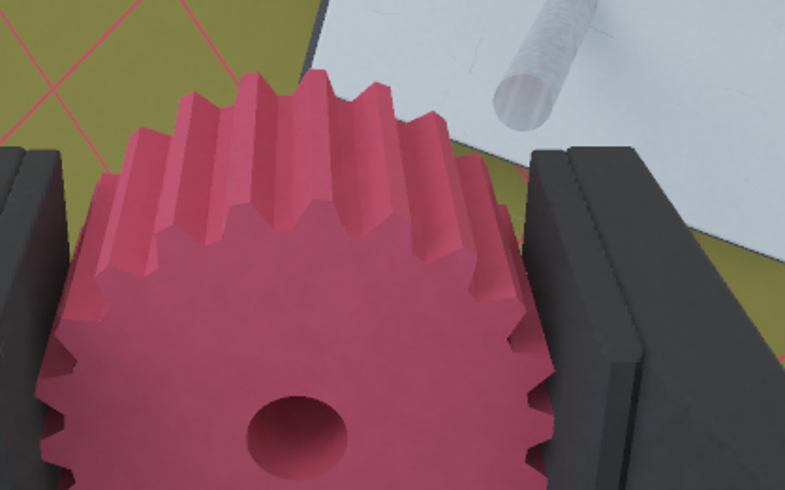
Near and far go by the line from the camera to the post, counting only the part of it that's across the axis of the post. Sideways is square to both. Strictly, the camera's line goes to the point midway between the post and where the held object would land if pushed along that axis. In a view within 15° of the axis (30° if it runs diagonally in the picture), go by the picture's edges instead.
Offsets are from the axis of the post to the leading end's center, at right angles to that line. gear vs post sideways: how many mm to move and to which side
8 mm, right
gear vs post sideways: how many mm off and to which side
8 mm, left
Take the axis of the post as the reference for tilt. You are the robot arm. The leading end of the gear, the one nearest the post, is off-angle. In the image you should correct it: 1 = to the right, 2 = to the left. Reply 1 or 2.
1
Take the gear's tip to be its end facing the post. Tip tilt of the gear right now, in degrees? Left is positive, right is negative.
+16°
